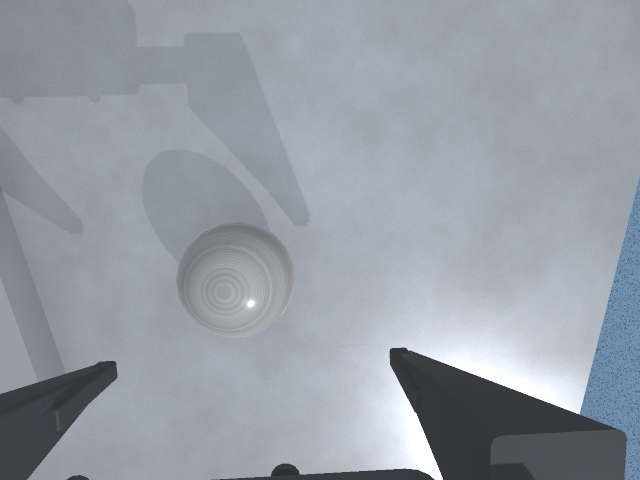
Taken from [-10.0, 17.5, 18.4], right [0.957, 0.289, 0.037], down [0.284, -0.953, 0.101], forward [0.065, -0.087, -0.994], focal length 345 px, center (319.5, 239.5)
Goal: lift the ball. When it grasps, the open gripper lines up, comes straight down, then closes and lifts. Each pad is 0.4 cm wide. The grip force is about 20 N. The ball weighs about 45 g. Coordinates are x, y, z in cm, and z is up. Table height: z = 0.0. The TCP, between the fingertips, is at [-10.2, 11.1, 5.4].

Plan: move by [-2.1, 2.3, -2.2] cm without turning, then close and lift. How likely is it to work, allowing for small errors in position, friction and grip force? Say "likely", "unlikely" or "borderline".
likely

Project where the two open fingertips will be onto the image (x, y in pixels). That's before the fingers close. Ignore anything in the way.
[109, 283] and [348, 274]

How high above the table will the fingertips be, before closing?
3.2 cm

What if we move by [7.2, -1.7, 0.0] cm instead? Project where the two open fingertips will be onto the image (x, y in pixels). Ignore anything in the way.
[286, 455] and [541, 441]

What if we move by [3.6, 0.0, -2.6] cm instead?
[225, 363] and [448, 352]
